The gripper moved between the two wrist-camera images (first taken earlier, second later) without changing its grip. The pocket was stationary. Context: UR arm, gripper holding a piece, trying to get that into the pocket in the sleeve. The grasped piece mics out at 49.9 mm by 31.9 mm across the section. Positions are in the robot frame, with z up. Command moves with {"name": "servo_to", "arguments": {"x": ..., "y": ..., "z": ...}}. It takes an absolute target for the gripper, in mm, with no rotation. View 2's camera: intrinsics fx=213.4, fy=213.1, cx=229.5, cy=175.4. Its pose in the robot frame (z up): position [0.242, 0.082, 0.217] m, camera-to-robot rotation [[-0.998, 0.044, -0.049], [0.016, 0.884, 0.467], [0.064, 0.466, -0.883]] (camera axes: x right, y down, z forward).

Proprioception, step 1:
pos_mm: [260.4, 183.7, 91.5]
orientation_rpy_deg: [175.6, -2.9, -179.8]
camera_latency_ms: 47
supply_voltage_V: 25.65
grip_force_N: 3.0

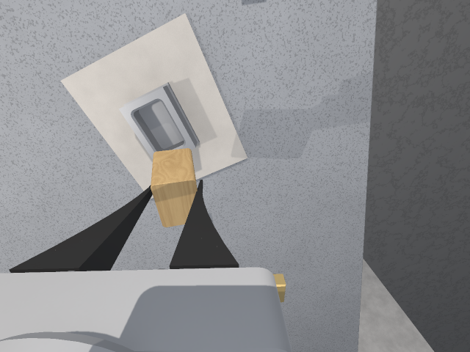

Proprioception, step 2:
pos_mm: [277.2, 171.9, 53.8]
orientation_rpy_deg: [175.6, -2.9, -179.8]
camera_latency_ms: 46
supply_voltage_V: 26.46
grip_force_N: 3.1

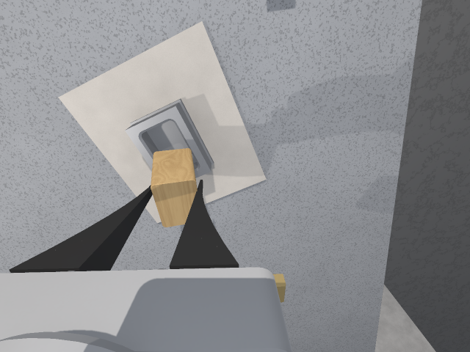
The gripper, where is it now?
[277.2, 171.9, 53.8]
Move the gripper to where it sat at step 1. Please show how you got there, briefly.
Now at [277.2, 171.9, 53.8]
Move by [-16.8, 11.8, 37.7]
x: 277.2 - 16.8 = 260.4
y: 171.9 + 11.8 = 183.7
z: 53.8 + 37.7 = 91.5
=> {"name": "servo_to", "arguments": {"x": 260.4, "y": 183.7, "z": 91.5}}
